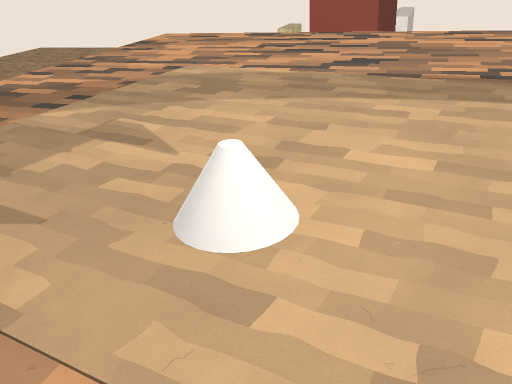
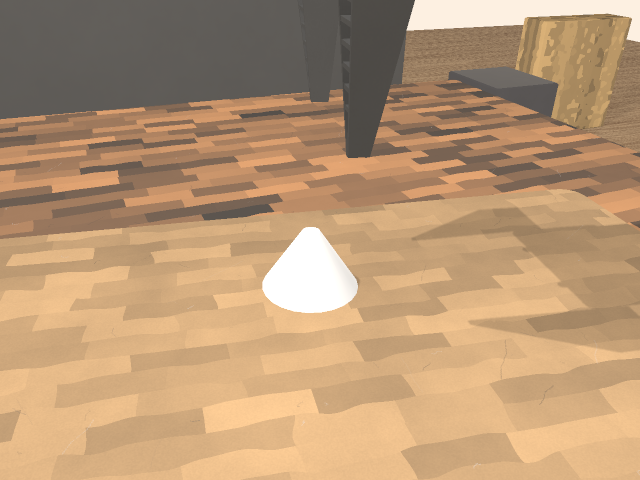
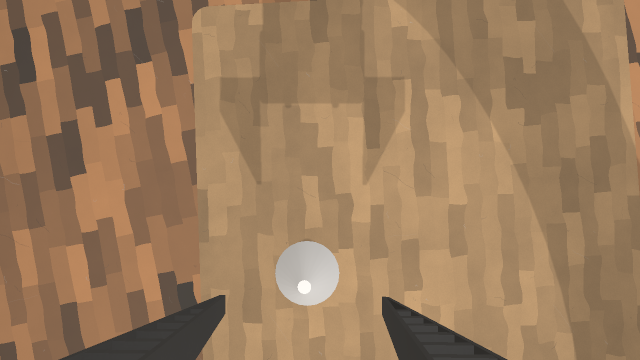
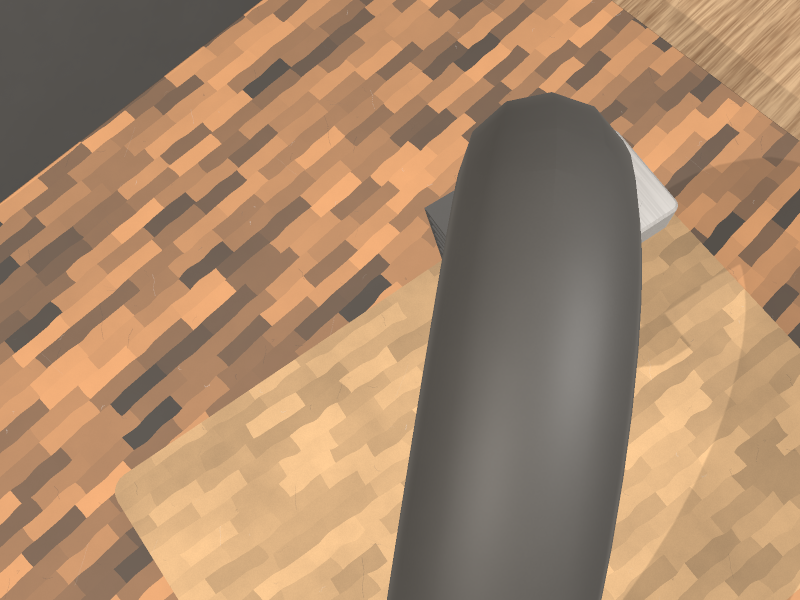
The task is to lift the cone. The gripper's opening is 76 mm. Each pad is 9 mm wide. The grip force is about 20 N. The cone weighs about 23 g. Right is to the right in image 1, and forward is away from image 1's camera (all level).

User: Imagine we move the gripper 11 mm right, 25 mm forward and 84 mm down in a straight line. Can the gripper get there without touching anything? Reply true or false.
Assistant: false
